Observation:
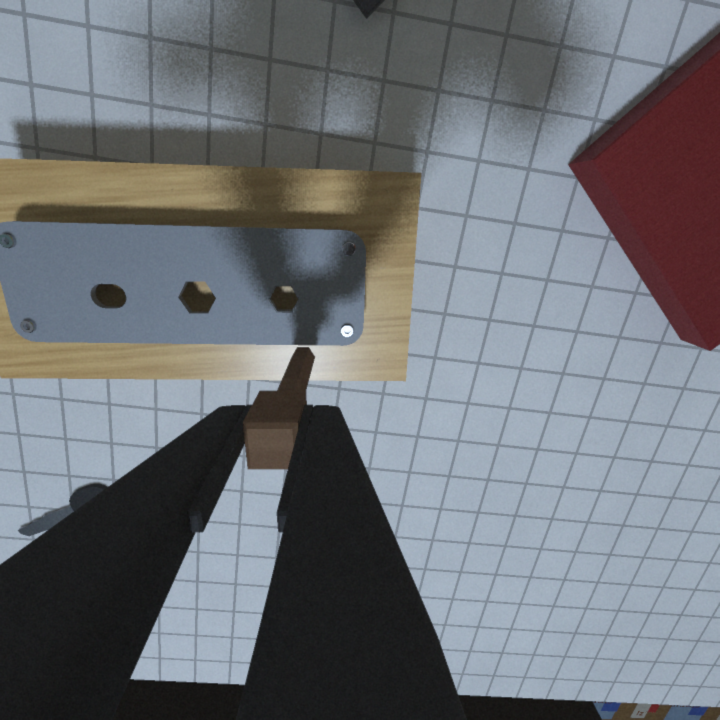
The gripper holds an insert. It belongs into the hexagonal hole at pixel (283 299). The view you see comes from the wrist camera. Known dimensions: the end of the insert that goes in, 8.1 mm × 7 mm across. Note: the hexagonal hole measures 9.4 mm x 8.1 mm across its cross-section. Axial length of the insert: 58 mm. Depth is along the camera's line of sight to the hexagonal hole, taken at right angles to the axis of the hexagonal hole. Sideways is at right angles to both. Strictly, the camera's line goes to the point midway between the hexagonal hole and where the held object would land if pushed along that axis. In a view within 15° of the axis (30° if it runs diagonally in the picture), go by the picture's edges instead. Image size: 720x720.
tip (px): (303,356)
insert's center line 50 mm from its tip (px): (277,430)
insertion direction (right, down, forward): [-0.05, -0.34, 0.94]
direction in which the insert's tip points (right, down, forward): [0.00, -0.34, 0.94]

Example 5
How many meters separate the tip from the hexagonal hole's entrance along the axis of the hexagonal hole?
Unclear from nearly end-on: probably 0.000 to 0.009 m. A side view would settle it.
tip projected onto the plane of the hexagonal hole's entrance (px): (303,356)

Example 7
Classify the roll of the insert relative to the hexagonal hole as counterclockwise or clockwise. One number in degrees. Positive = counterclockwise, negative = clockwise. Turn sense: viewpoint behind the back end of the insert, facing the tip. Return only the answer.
+1.6

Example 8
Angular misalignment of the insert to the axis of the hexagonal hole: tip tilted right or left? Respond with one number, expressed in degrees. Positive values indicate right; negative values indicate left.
+2.5

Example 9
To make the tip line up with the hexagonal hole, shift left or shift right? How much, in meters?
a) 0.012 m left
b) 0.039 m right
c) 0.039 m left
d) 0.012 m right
a

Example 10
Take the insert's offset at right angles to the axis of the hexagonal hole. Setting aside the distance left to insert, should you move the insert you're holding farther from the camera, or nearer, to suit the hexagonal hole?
Nearer

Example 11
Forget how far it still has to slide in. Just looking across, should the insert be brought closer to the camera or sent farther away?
closer
